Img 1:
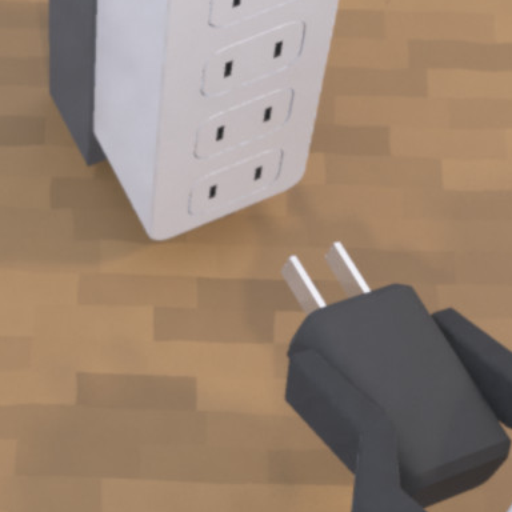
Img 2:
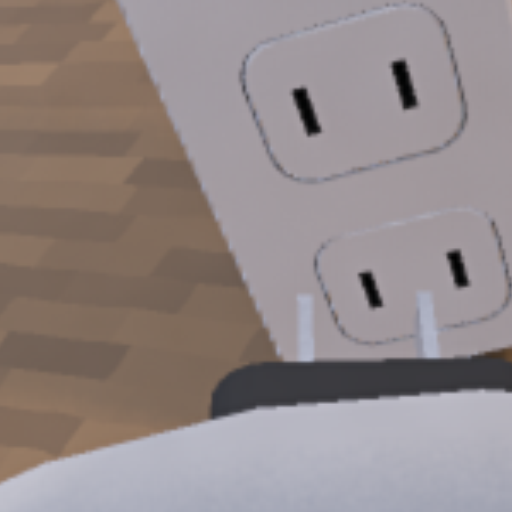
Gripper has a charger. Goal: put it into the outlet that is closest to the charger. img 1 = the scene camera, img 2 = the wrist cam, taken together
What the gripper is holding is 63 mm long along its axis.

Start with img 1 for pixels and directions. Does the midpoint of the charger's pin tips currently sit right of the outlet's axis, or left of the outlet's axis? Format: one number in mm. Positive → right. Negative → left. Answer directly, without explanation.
-2.1
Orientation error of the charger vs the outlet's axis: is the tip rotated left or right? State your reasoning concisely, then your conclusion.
Tip at (309, 255)
50 mm back along its center line: (422, 438)
If it were straight, that would be at (415, 441)
The difference has a component of 8.1 px right
At about 4.52 px/mm, that's 8.1 / 4.52 = 1.8 mm
Its rear end leans asin(1.8 / 50) = 2° that way, so its tip points left
Answer: left
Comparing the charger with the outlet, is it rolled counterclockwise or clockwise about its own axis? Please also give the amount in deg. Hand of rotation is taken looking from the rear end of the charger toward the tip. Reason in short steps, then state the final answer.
Across its tip, its midline runs from (284, 263) to (333, 248)
Matched to the outlet, that would run from (282, 268) to (335, 243)
So it's rolled about 17° clockwise
Answer: clockwise, 17°
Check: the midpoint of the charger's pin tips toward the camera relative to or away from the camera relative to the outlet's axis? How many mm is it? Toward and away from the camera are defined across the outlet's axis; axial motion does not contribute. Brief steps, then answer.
Img 1: tip at (309, 255), outlet at (243, 123)
Img 2: tip at (363, 314), outlet at (355, 98)
Let g be the gap along the axis, d the offset away from img 1's camera, and s the offset to the right in img 1
s ≈ -2.1 mm
In img 1 it looks 34.1 mm out along the axis: 0.91 g + 0.41 d = 34.1
In img 2 it looks 0.6 mm across the axis (right is positive): 0.55 d + 0.83 s = 0.6
Solving: g = 35.6 mm, d = 4.3 mm
Answer: away, 4.3 mm
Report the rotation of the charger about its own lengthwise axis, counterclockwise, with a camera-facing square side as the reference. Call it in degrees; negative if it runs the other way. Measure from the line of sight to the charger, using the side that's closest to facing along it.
-35
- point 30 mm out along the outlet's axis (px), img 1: (302, 226)
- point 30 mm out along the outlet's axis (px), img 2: (357, 247)
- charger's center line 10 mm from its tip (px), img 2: (368, 376)
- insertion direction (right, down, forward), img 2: [0.00, -0.76, 0.65]
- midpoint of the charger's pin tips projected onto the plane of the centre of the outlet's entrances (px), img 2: (360, 131)
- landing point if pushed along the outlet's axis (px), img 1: (240, 134)
